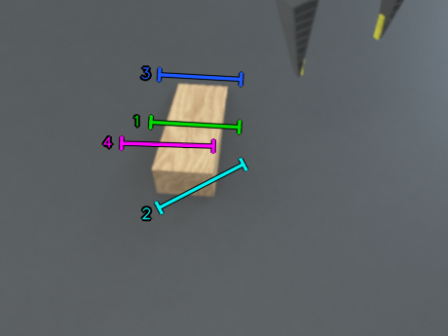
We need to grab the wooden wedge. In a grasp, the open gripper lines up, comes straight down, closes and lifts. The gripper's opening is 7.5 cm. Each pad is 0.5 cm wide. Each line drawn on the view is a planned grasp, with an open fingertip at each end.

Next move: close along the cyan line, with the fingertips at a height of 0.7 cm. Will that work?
No
